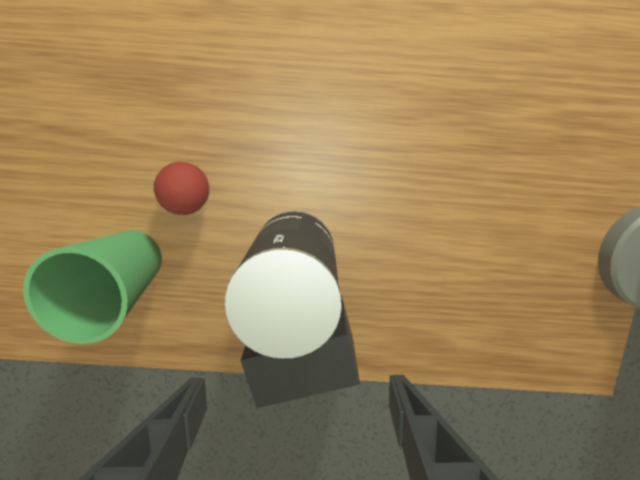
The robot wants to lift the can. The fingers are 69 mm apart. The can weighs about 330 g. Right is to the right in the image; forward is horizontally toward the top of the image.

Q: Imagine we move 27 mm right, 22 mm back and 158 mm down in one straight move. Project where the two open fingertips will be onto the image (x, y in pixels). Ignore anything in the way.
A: (297, 294) and (390, 293)

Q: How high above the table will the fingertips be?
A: 50 mm

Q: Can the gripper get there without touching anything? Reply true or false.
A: false

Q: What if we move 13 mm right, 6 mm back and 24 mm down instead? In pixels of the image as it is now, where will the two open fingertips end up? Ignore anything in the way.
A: (250, 372) and (409, 369)

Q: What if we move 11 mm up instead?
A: (198, 410) and (393, 408)

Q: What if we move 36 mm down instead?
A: (226, 347) and (376, 344)

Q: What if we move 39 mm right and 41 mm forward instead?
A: (308, 291) and (502, 288)
